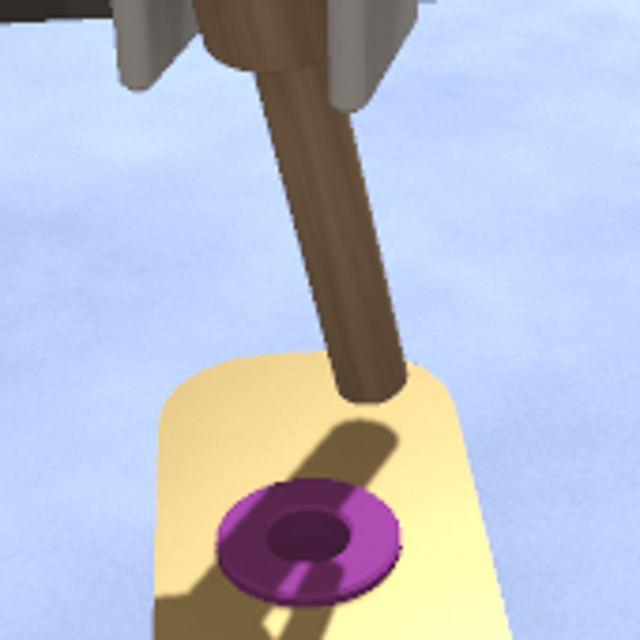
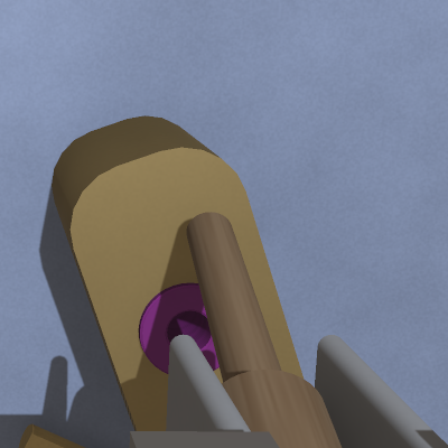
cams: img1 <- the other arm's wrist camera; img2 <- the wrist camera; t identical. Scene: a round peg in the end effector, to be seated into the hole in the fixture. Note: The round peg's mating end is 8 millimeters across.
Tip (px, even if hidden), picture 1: x=373, y=385
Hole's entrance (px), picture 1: x=308, y=533
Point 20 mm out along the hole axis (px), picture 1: x=303, y=366
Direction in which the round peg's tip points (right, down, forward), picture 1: [0.17, 0.75, 0.64]
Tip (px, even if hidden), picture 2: x=208, y=228
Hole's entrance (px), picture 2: x=189, y=332
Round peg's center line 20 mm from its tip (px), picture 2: x=227, y=292
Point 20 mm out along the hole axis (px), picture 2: x=221, y=384
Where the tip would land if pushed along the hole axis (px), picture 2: x=202, y=222
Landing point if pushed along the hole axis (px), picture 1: x=373, y=411
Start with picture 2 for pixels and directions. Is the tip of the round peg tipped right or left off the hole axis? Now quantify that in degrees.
6.4 degrees right
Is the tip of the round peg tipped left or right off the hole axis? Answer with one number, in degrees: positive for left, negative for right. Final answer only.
-6.4
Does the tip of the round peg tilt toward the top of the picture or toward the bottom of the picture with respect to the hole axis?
Up
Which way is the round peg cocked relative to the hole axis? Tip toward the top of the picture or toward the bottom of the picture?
Up
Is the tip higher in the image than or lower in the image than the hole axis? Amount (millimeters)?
21.5 mm higher
